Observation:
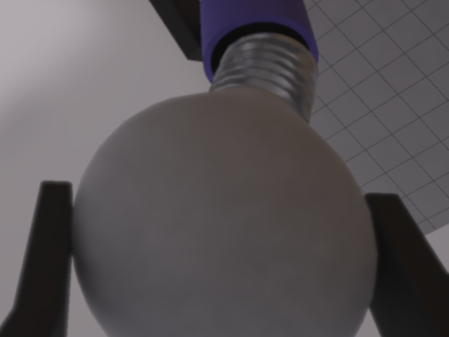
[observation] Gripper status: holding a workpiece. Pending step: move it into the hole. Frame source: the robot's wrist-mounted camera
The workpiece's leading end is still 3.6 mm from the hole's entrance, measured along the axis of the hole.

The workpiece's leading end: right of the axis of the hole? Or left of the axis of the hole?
right

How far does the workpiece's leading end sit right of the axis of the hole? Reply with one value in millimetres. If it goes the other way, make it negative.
2

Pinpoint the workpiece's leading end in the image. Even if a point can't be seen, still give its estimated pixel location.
[270, 69]

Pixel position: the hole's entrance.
[259, 61]

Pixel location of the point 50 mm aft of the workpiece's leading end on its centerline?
[225, 200]

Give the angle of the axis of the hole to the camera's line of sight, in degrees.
38°

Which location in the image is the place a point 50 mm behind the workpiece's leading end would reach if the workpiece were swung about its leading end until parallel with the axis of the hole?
[297, 215]

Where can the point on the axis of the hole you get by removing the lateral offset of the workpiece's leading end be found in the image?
[260, 68]
